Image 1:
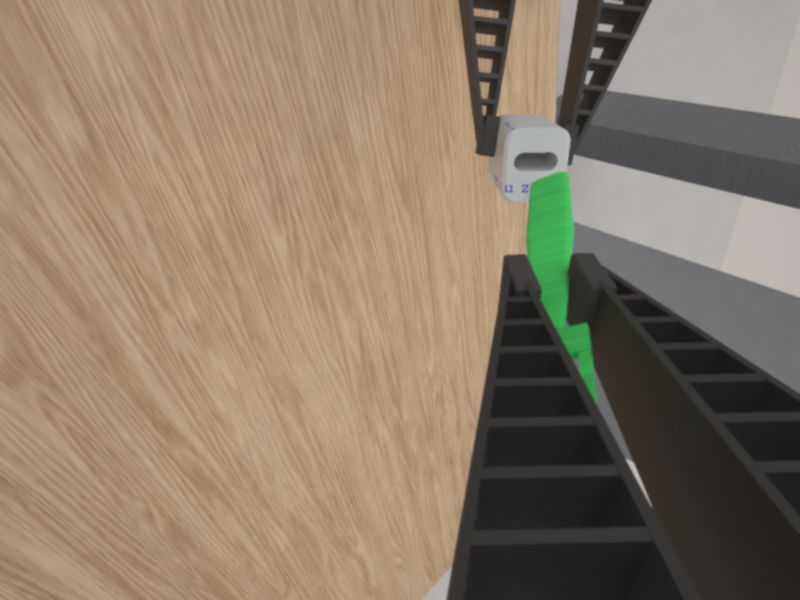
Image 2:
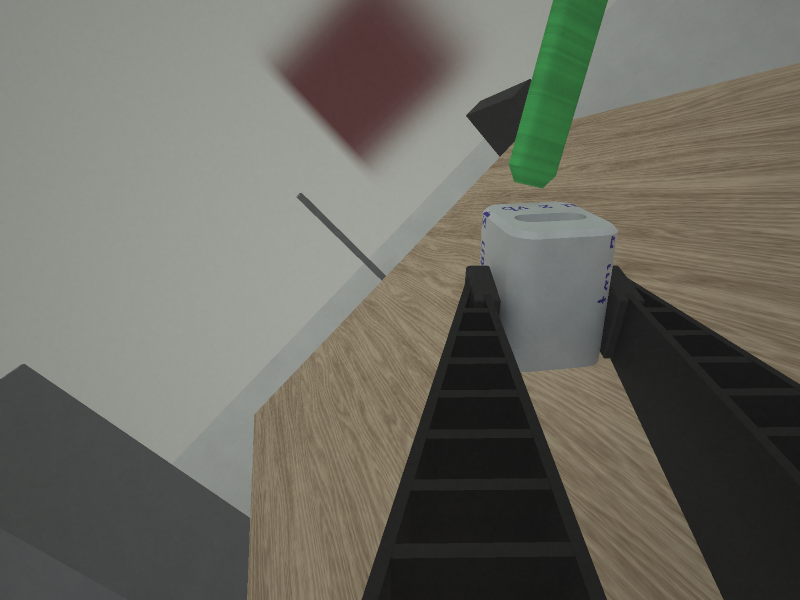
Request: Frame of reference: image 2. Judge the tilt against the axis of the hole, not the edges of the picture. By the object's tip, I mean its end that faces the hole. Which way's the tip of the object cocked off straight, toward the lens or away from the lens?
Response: Toward

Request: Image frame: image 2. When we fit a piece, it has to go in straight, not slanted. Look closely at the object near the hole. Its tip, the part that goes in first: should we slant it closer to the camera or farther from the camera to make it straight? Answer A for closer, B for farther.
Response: B

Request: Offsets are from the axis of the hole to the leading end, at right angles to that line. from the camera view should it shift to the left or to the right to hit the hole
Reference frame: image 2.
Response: to the right

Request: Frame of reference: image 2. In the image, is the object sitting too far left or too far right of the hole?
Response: Left

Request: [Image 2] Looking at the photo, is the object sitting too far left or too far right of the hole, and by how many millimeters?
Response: Too far left, 6 mm

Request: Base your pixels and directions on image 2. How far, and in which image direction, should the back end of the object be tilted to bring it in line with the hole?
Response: 11° to the left

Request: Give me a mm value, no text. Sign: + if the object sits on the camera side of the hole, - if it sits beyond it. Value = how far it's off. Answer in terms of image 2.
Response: -3
